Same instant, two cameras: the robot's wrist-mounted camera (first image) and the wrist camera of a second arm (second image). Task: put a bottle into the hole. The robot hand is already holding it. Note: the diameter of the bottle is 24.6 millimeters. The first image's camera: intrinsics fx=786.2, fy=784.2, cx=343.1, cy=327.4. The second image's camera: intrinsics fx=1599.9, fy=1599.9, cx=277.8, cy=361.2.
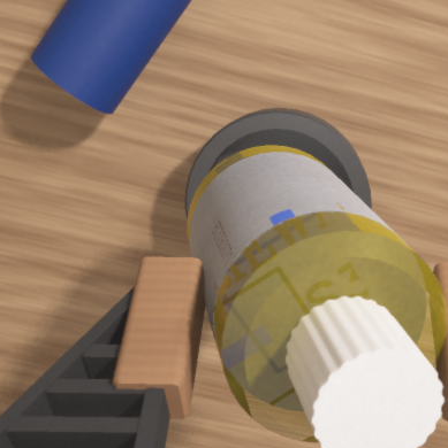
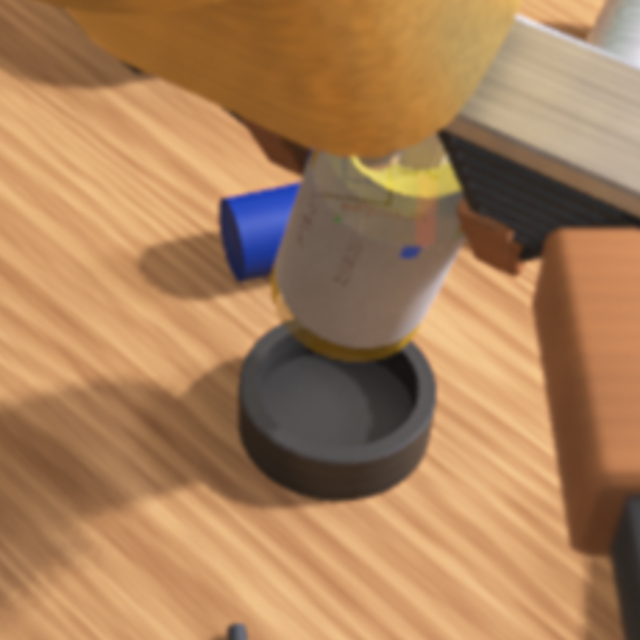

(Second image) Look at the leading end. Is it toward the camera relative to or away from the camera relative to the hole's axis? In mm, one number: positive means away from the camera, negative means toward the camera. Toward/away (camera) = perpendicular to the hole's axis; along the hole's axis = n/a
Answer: +0.9

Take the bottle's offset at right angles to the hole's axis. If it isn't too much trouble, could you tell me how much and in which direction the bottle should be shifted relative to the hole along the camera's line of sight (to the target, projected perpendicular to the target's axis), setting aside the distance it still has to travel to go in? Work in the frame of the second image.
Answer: 0.9 mm toward the camera

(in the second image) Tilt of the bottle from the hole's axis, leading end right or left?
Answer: Left

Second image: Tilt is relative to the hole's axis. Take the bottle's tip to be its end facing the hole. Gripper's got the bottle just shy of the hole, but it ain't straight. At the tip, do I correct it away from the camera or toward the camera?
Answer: Toward

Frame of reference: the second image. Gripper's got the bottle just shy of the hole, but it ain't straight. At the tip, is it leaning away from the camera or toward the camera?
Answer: Away
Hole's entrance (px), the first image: (278, 207)
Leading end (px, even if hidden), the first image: (268, 223)
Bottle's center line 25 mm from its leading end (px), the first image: (303, 282)
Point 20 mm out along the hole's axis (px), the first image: (271, 228)
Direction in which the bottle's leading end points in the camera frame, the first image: [-0.26, -0.41, 0.87]
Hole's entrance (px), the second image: (338, 383)
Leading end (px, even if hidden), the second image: (345, 298)
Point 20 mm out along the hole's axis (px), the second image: (346, 300)
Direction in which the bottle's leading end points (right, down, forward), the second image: [-0.17, 0.46, 0.87]
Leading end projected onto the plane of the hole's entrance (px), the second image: (337, 379)
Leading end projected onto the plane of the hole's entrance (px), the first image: (275, 203)
